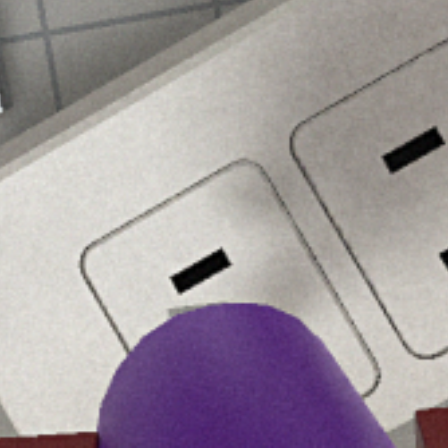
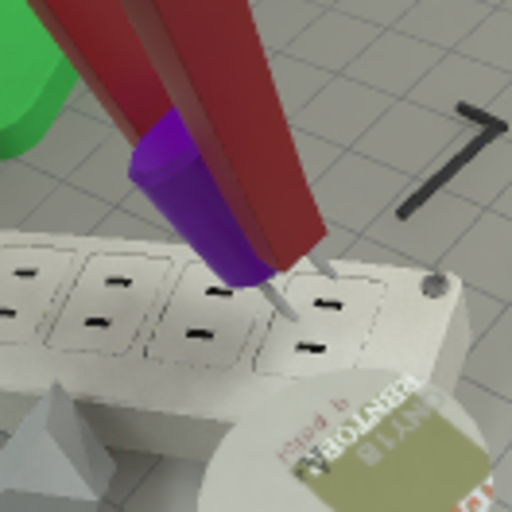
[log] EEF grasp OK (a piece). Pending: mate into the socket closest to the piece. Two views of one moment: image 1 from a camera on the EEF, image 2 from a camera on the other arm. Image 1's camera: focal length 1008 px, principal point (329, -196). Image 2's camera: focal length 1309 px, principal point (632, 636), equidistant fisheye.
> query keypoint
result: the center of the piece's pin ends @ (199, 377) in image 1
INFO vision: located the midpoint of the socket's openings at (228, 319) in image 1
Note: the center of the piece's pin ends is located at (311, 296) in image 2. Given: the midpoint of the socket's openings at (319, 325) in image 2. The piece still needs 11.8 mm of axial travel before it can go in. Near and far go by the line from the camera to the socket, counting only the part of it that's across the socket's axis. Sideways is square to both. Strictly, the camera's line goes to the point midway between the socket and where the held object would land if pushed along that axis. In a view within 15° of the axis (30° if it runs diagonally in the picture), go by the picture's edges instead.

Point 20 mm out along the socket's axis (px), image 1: (196, 429)
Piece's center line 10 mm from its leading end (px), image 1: (211, 417)
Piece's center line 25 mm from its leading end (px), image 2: (250, 223)
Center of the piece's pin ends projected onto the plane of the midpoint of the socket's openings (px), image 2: (322, 329)
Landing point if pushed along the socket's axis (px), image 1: (217, 317)
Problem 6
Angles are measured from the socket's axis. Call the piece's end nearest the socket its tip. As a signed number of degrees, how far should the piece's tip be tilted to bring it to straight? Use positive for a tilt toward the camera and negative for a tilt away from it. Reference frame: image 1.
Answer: +16°
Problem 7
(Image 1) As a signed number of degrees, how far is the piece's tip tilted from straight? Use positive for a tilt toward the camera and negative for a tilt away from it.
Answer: -16°
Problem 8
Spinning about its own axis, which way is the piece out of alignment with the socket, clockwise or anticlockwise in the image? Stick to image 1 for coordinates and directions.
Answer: It's out clockwise.
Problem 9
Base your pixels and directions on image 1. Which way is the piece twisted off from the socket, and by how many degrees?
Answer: Clockwise, 29°
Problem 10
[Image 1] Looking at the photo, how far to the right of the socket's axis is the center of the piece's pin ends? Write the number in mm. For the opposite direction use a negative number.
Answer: -1.2
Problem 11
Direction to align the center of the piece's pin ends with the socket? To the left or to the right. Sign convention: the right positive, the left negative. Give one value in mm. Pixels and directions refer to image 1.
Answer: 1.2
